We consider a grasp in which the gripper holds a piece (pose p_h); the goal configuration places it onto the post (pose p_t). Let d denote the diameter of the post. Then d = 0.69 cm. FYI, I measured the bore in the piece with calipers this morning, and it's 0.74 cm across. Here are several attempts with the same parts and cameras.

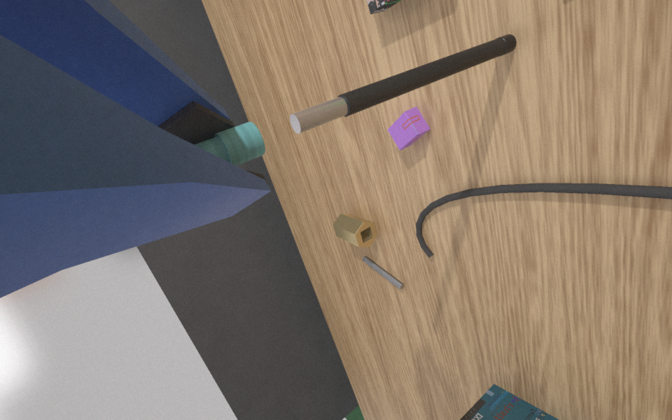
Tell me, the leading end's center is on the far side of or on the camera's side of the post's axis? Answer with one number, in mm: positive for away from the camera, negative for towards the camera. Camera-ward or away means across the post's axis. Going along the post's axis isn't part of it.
0.0
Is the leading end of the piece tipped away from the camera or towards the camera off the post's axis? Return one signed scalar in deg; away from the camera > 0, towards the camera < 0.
0
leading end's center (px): (257, 138)
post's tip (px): (295, 124)

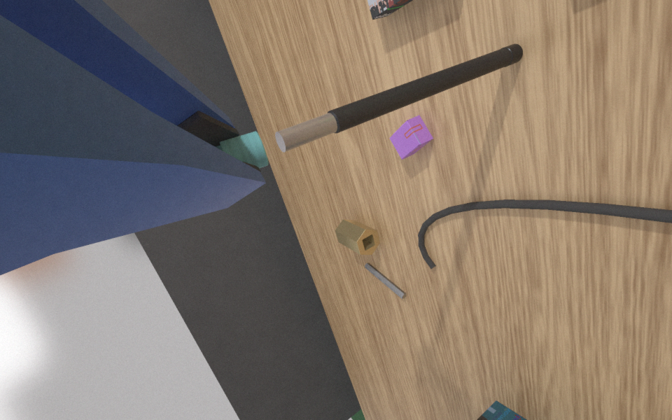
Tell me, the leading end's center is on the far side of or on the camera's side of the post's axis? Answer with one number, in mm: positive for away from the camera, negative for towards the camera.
0.1
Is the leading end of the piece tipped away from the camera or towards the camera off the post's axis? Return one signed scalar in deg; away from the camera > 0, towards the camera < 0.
-10
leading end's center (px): (262, 148)
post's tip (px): (280, 142)
